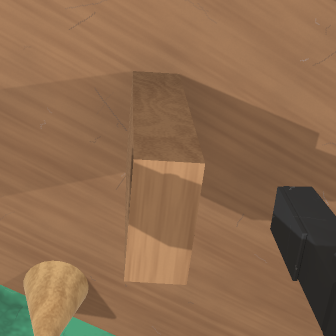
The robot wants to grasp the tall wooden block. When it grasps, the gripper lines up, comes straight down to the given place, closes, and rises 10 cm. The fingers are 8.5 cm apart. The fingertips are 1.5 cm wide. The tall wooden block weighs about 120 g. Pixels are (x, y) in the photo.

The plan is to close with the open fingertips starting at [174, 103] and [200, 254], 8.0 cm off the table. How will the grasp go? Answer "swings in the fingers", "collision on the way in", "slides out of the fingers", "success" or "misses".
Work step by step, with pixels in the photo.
Way in: clear.
The fingers overlap it by 2.8 cm from their tips.
They meet a corner or a slope.
That's too steep for friction to hold.
Answer: slides out of the fingers
